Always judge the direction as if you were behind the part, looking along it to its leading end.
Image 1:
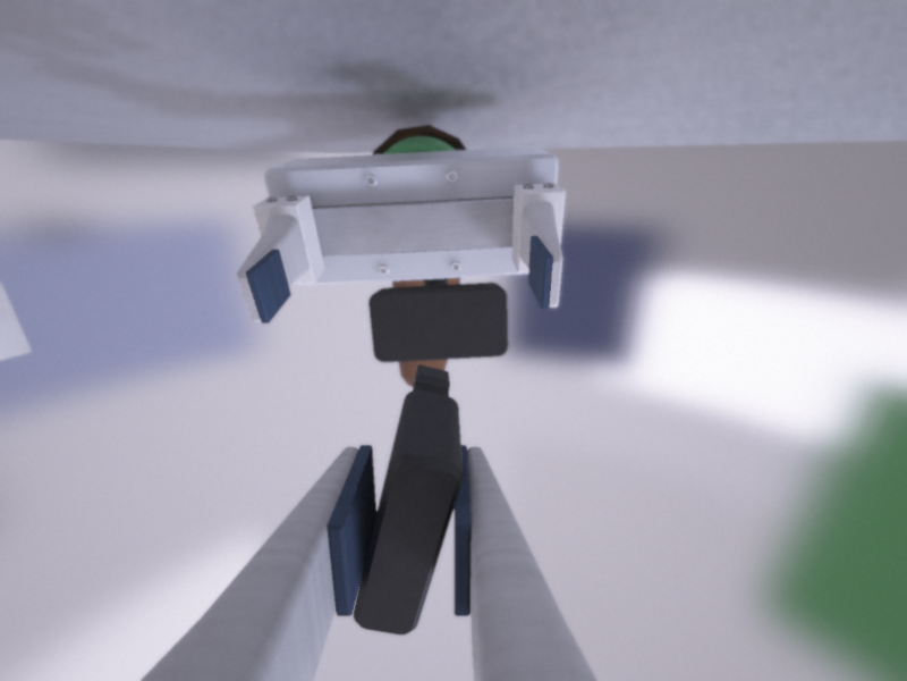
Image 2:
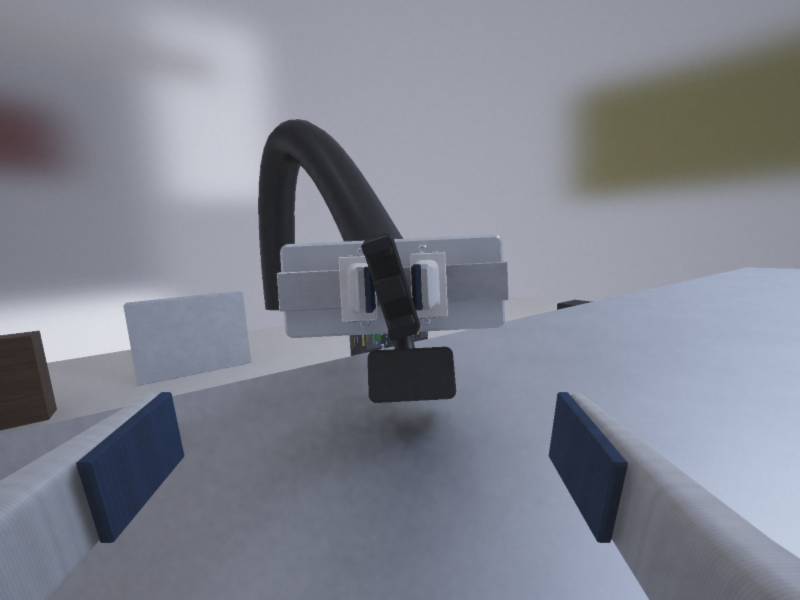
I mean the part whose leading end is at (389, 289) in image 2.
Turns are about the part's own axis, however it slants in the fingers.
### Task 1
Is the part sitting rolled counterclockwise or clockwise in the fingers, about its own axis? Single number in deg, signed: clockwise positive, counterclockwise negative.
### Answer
14
